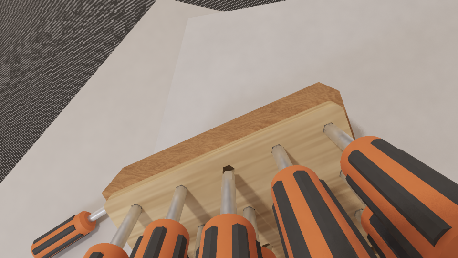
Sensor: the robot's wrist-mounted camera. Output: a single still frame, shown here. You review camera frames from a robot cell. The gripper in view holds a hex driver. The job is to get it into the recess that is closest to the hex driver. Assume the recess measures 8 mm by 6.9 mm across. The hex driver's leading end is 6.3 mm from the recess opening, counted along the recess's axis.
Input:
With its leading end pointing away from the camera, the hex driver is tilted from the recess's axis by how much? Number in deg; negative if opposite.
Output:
0
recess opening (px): [228, 171]
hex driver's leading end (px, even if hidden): [228, 175]
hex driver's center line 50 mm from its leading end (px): [228, 234]
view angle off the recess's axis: 26°
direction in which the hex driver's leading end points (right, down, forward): [0.00, -0.30, 0.95]
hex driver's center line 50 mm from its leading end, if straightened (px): [228, 234]
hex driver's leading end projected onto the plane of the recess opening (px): [228, 170]
